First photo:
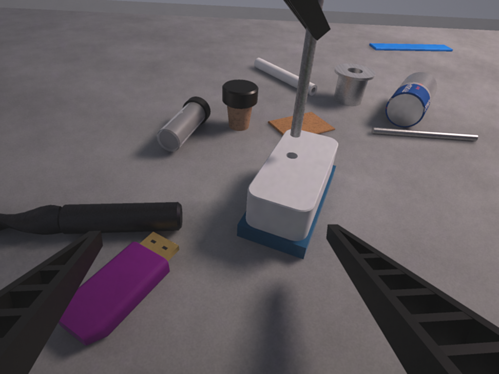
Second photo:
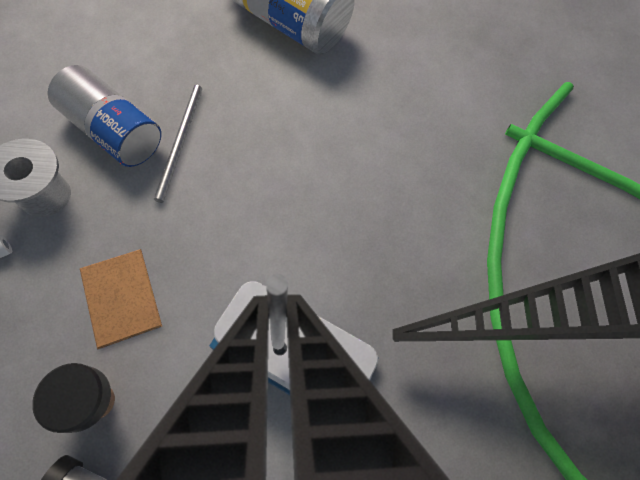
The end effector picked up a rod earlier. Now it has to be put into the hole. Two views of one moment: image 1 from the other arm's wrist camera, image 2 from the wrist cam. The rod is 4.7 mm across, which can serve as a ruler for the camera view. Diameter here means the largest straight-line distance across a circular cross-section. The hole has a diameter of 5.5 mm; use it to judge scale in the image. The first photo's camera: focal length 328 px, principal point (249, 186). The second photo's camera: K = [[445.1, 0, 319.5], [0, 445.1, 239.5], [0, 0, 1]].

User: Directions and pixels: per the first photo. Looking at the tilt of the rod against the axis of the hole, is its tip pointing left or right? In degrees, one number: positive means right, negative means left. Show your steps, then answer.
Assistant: Tip at (295, 134)
30 mm back along its center line: (305, 69)
If it were straight, that would be at (305, 69)
The difference has a component of 0.0 px right
At about 2.51 px/mm, that's 0.0 / 2.51 = 0.0 mm
Its upper end leans asin(0.0 / 30) = 0° that way
Answer: 0
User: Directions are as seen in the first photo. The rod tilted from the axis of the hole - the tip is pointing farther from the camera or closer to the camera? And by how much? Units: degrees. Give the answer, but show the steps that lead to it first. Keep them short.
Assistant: If it were straight, the rod would be seen about 60° from end-on
It's seen about 60° from end-on
Its upper end leans 60 - 60 = 0°
Answer: 0°
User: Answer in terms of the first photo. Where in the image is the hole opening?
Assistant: (291, 155)
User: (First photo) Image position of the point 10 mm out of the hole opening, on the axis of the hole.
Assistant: (294, 137)
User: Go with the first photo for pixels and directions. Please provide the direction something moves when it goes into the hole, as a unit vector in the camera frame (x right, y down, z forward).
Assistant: [-0.05, 0.77, 0.64]
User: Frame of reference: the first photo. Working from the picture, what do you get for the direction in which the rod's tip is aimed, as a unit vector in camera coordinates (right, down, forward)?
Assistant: [-0.05, 0.77, 0.64]
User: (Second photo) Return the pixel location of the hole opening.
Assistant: (280, 348)
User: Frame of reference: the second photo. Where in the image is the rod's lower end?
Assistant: (278, 342)
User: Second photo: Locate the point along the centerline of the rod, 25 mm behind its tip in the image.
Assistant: (277, 328)
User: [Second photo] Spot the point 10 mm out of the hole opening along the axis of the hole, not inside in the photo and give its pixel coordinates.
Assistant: (280, 343)
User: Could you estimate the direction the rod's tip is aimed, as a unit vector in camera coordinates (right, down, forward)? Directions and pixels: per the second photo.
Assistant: [-0.08, 0.39, 0.92]
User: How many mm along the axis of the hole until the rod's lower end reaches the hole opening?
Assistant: 10.9 mm
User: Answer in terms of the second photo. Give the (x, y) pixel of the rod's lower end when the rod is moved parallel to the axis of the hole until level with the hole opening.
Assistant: (278, 347)
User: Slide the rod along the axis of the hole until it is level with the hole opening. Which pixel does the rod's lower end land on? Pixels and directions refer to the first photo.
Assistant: (292, 154)
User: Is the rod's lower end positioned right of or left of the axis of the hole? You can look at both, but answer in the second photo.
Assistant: Left
